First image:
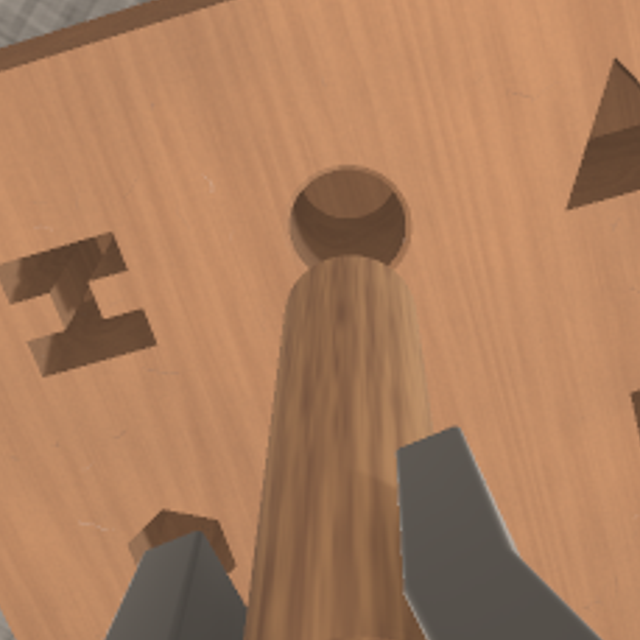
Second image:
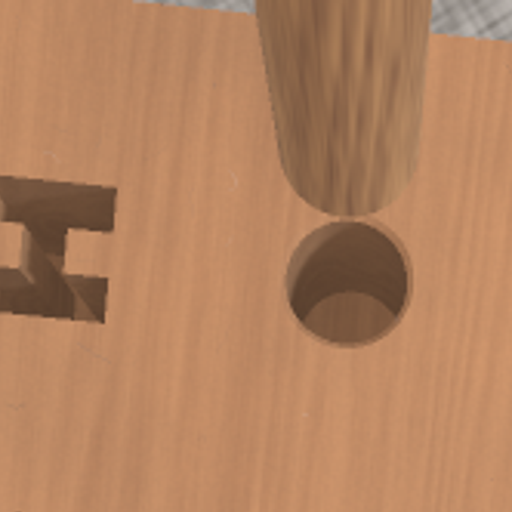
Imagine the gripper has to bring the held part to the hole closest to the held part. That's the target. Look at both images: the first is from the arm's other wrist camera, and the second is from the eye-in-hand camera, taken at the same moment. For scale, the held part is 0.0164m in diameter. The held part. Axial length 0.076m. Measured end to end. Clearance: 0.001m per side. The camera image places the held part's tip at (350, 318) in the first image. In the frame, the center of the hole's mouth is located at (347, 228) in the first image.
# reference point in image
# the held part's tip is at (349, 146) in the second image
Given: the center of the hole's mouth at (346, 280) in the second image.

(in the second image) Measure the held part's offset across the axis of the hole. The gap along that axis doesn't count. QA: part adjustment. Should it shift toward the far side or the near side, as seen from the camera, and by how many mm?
Near side, 1.7 mm
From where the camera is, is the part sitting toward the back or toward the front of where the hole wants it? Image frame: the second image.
back
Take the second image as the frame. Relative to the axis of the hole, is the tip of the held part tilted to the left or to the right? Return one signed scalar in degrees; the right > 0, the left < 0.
0
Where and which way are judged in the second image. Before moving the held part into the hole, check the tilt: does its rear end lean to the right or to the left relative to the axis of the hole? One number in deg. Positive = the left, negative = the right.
0
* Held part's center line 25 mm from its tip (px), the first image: (351, 406)
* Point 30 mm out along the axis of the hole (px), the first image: (347, 296)
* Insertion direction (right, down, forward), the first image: [-0.01, -0.43, 0.90]
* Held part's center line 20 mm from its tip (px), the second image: (345, 62)
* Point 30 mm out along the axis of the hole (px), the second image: (341, 203)
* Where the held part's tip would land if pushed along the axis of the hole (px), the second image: (354, 268)
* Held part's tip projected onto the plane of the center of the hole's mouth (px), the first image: (350, 215)
